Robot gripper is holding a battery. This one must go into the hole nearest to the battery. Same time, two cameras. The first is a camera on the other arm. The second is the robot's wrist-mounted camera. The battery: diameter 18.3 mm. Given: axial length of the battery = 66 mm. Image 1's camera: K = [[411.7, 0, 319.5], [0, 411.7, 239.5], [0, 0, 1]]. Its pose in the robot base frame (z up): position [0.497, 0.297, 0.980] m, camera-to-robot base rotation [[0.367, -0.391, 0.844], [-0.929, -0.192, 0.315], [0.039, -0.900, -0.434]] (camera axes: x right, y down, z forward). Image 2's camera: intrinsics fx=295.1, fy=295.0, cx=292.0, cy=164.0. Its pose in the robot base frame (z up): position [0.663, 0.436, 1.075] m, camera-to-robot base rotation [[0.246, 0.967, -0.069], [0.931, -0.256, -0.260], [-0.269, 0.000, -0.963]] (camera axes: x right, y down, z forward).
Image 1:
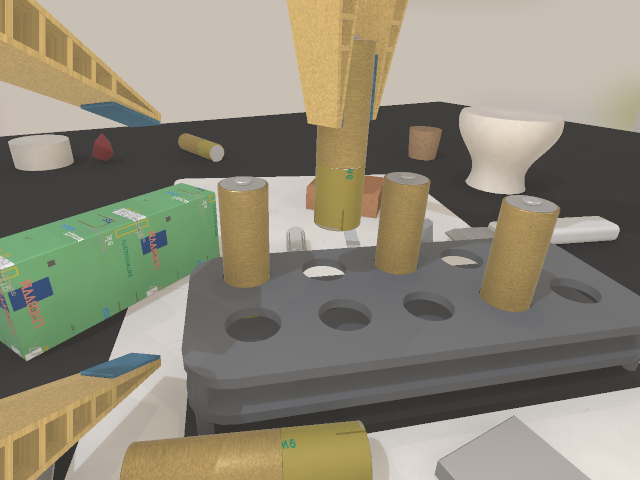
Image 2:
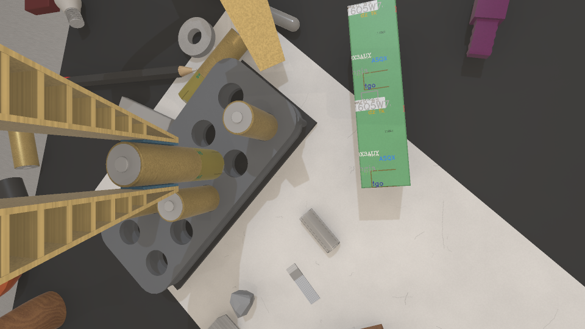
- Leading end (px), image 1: (336, 222)
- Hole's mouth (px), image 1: (324, 269)
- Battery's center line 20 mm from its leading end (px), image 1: (340, 173)
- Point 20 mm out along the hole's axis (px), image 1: (326, 225)
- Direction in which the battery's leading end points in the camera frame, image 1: [-0.04, 0.90, 0.43]
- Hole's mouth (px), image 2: (234, 163)
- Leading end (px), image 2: (211, 164)
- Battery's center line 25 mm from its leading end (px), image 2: (185, 164)
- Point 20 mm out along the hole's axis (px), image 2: (219, 163)
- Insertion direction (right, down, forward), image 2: [0.27, 0.00, 0.96]
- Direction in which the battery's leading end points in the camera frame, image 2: [0.27, 0.00, 0.96]
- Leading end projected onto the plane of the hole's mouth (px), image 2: (228, 164)
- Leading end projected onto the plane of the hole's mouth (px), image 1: (333, 272)
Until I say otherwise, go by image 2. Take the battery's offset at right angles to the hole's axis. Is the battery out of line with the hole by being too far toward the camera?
No
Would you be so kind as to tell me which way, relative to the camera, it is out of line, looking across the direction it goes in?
Away from the camera
